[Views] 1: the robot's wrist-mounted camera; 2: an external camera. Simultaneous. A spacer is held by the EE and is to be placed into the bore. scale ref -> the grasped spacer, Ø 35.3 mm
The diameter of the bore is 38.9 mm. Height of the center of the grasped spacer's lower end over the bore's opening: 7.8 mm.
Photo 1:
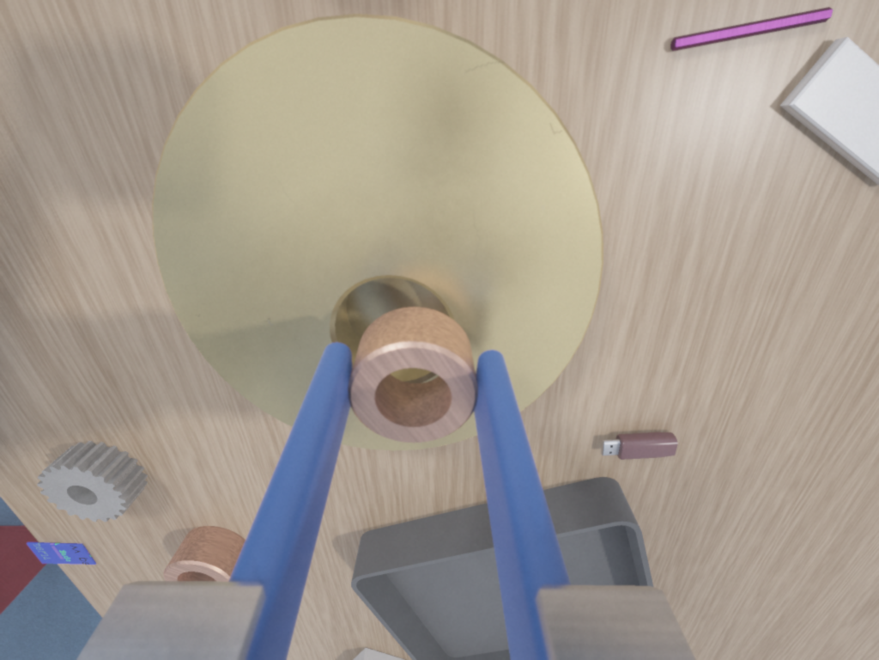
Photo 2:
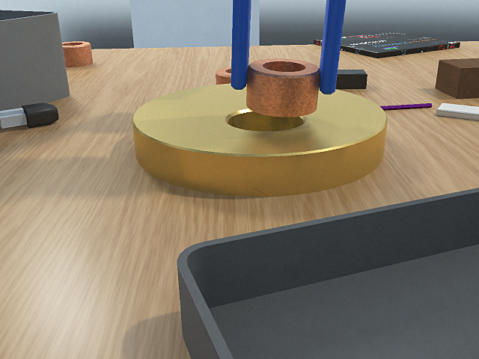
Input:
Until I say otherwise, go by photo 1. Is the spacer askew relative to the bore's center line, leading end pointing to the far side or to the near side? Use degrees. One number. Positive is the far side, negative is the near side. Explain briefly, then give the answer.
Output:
If it were straight, the spacer would be seen about 32° from end-on
It's seen about 35° from end-on
Its rear end leans 35 - 32 = 3° to the far side, so its leading end points to the near side
So: -3

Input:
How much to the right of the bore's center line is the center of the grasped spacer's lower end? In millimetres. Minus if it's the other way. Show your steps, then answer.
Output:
Leading end at (415, 357), bore at (393, 335)
Gap along the axis ≈ 7.8 mm
Pushed straight in, it lands at (417, 344)
Its miss has a component of 25.2 px right
Scale that way ≈ 3.05 px/mm
Offset = 25.2 / 3.05 = 8.3 mm
So: +8.3

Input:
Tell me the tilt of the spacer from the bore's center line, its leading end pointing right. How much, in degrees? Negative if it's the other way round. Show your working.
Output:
Leading end at (415, 357)
10 mm back along its center line: (414, 376)
If it were straight, that would be at (412, 375)
The difference has a component of 1.9 px right
At about 3.45 px/mm, that's 1.9 / 3.45 = 0.6 mm
Its rear end leans asin(0.6 / 10) = 3° that way, so its leading end points left
So: -3

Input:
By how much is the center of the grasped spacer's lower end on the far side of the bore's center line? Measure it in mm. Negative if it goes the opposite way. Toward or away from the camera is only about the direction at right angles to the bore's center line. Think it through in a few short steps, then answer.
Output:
Photo 1: leading end at (415, 357), bore at (393, 335)
Photo 2: leading end at (281, 105), bore at (265, 118)
Let g be the gap along the axis, d the offset away from photo 1's camera, and s the offset to the right in photo 1
s ≈ 8.3 mm
In photo 1 it looks 4.9 mm out along the axis: 0.5 g + 0.86 d - 0.06 s = 4.9
In photo 2 it looks 6.6 mm out along the axis: 0.96 g - 0.29 d - 0.05 s = 6.6
Solving: g = 7.8 mm, d = 1.7 mm
So: +1.7
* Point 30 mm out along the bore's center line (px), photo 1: (378, 391)
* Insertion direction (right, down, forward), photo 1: [0.02, -0.47, 0.88]
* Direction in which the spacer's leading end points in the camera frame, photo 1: [-0.03, -0.51, 0.86]
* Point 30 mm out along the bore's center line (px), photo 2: (265, 59)
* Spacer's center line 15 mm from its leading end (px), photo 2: (283, 75)
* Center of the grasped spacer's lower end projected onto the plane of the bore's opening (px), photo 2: (281, 120)
